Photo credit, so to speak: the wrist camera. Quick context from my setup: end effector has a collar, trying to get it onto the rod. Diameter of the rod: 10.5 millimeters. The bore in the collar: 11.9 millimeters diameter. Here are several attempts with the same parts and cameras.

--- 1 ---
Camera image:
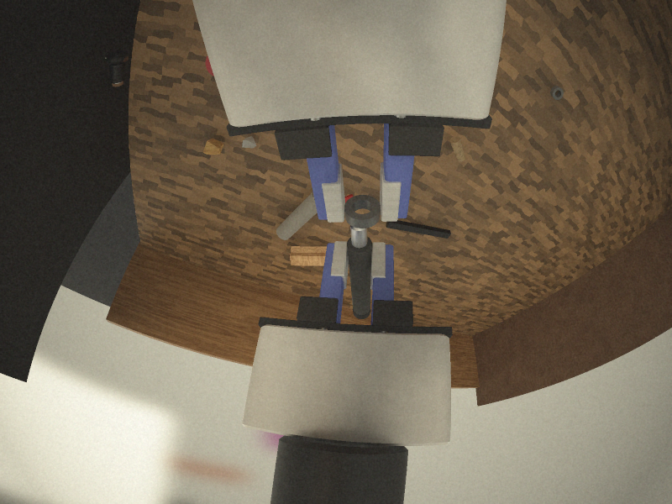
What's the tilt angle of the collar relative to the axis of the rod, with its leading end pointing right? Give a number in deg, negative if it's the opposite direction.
0
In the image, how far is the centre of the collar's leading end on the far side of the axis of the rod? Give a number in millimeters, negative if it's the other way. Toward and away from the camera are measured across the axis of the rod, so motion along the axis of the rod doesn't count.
0.0
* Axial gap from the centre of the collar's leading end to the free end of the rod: 6.2 mm

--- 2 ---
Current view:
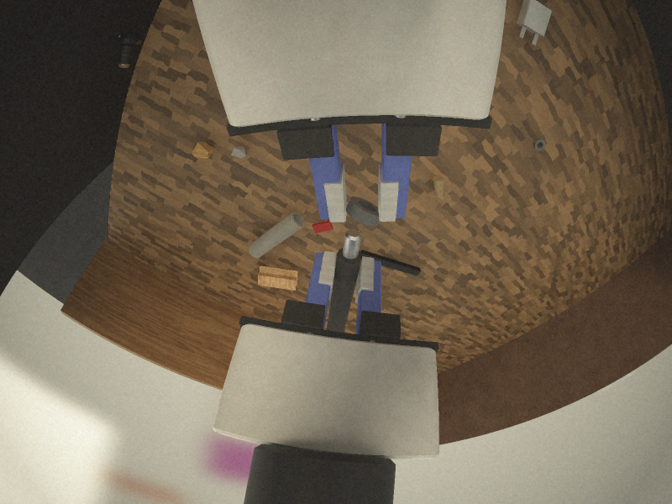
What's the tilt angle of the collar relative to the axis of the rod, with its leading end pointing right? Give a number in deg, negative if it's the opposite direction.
-16
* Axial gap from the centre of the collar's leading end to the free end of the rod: 13.2 mm

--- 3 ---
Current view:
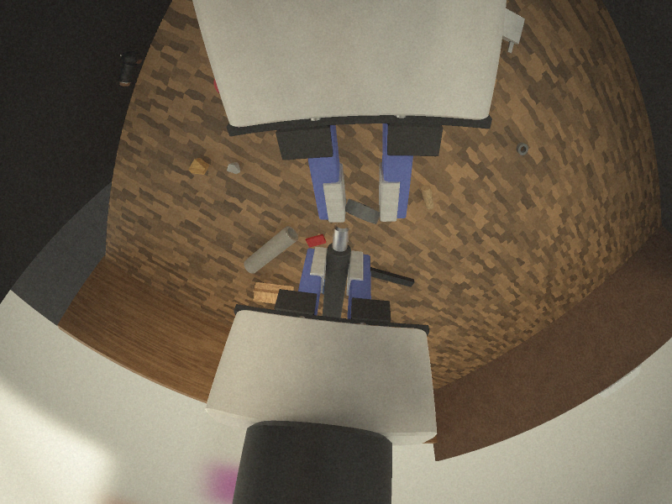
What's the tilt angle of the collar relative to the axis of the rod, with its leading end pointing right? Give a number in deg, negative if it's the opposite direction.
-15
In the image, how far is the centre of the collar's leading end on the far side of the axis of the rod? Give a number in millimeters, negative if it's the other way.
-13.3
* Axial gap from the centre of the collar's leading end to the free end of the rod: 16.8 mm

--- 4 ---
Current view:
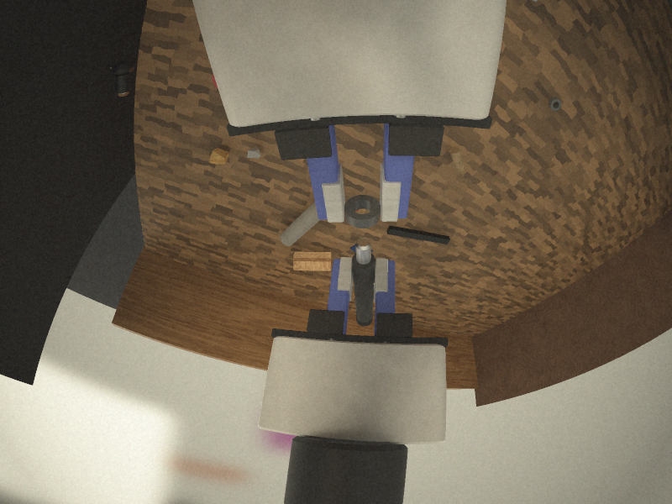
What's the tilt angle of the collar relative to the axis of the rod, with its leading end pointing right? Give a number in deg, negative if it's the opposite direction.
0
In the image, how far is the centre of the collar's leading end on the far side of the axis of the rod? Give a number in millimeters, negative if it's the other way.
0.0
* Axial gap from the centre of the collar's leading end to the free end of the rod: 25.1 mm

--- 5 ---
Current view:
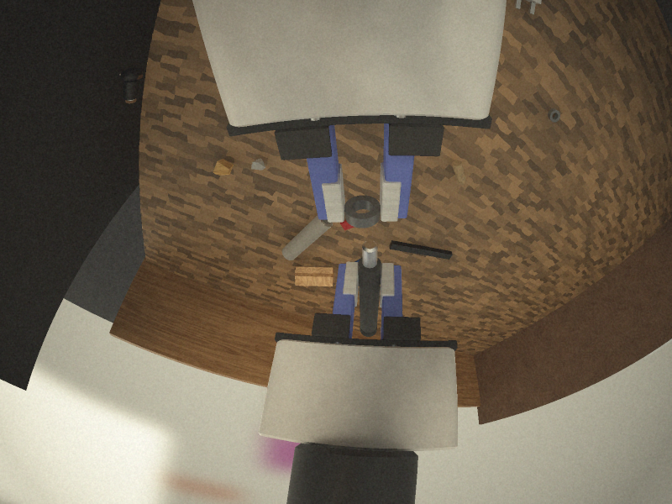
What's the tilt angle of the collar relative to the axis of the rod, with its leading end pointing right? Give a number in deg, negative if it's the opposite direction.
1
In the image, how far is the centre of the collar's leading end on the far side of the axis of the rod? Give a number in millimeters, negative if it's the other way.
0.1
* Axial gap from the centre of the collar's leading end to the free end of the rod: 25.0 mm

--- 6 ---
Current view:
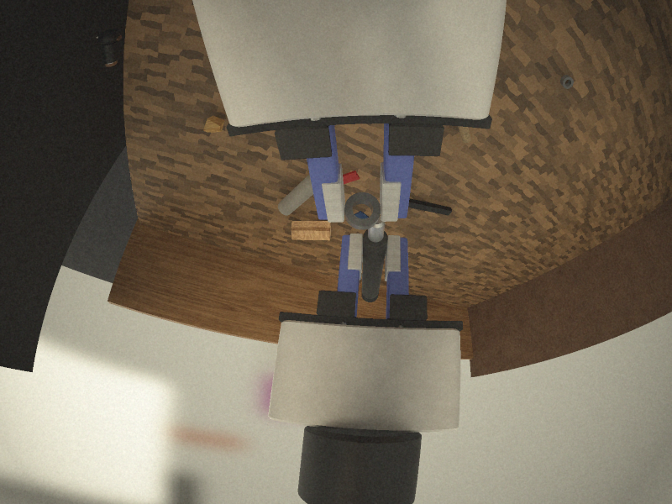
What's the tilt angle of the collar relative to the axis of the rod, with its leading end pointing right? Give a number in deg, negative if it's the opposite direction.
-5
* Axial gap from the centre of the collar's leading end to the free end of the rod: 6.5 mm

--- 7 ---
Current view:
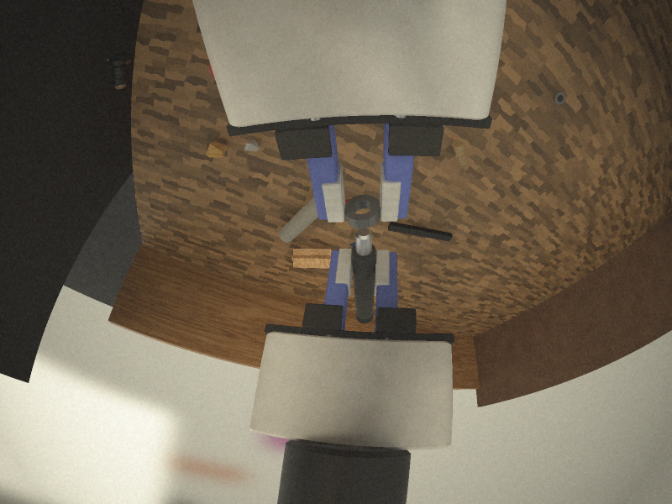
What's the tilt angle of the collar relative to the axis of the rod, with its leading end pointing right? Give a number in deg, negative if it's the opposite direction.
7
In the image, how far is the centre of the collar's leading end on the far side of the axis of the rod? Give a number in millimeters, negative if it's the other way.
2.4
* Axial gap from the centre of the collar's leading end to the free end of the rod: 11.7 mm

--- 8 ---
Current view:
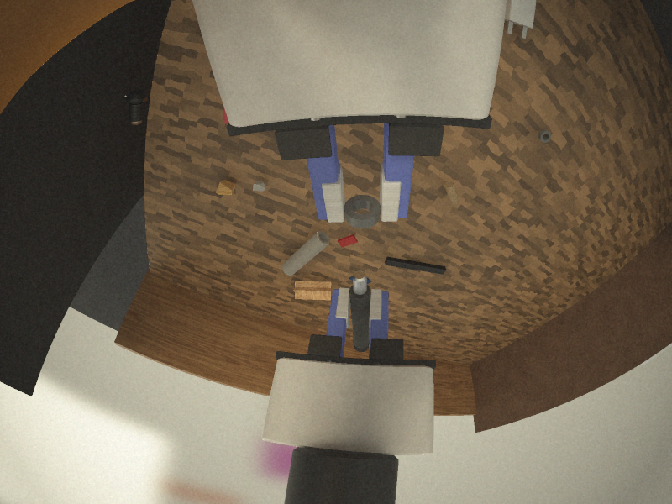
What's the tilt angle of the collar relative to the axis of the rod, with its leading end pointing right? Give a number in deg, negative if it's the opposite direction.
0
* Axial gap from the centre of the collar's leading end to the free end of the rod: 56.0 mm
